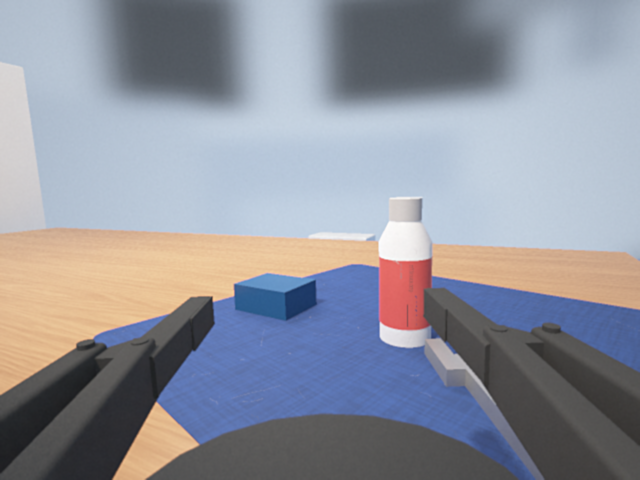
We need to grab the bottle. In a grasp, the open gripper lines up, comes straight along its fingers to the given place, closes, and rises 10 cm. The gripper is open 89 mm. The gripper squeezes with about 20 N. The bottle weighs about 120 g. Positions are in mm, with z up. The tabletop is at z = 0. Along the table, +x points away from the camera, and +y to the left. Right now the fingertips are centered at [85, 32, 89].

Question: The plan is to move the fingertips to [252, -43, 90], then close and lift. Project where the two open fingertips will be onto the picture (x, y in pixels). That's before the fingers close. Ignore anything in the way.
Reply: [354, 241] and [456, 237]

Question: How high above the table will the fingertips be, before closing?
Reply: 90 mm

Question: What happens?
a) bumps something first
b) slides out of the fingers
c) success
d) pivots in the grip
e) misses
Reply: c

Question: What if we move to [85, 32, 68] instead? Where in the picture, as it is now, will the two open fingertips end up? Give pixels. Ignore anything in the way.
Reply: [217, 356] and [422, 349]

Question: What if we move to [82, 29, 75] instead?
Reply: [222, 343] and [432, 335]
